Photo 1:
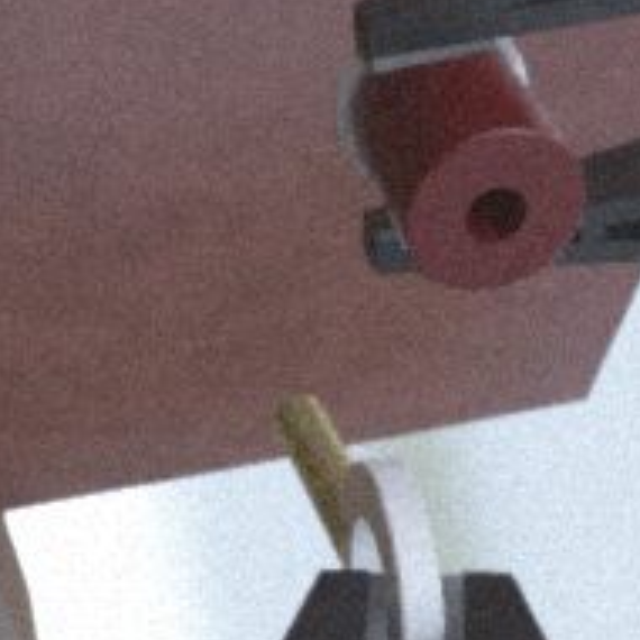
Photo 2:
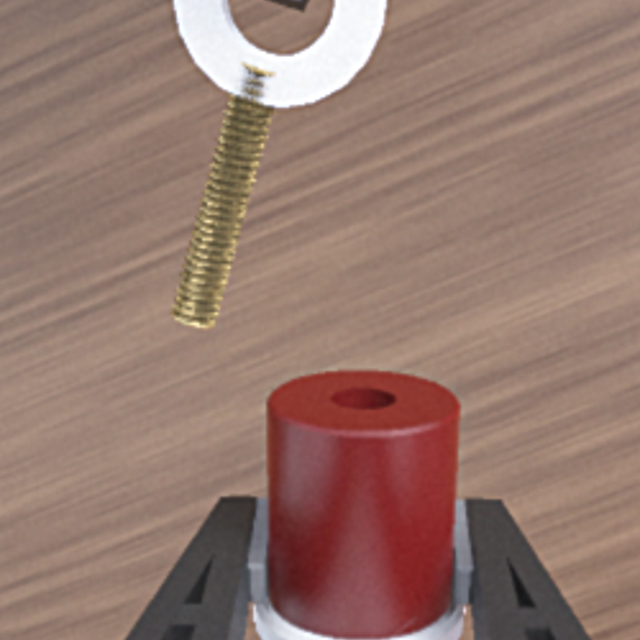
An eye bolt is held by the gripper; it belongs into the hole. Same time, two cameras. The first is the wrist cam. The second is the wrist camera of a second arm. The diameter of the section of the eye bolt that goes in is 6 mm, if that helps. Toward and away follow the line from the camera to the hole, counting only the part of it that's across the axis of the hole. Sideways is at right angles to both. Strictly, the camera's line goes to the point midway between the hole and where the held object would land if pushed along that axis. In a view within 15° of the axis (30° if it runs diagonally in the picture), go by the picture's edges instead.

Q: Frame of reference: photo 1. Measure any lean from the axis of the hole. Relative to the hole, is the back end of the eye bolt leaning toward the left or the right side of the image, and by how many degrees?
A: Toward the right side, 6 degrees

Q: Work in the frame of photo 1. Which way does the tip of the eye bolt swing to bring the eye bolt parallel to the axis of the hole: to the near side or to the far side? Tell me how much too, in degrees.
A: Near side, 15°

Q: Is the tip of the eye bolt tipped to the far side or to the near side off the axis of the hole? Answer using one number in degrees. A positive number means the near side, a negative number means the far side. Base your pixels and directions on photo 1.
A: -15

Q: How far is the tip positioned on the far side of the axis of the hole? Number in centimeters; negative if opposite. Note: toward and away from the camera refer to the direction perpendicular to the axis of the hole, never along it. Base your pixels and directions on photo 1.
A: 1.31

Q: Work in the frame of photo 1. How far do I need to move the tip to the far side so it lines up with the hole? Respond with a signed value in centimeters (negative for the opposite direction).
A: -1.31
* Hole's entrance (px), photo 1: [496, 215]
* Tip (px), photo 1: [298, 418]
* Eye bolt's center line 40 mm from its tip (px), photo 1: [387, 587]
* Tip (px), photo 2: [192, 320]
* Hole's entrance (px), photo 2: [363, 398]
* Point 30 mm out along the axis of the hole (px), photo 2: [369, 111]
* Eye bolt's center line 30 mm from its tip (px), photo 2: [256, 84]
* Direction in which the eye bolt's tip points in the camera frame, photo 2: [-0.30, 0.89, 0.34]
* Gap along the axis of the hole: 0.17 cm
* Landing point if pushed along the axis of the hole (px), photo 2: [192, 333]
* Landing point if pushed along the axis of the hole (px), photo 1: [295, 408]

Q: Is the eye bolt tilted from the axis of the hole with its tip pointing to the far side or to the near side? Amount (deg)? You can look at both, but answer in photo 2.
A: Far side, 2°

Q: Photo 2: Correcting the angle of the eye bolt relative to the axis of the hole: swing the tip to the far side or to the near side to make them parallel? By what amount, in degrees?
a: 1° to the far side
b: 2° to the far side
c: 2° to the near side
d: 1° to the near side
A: c
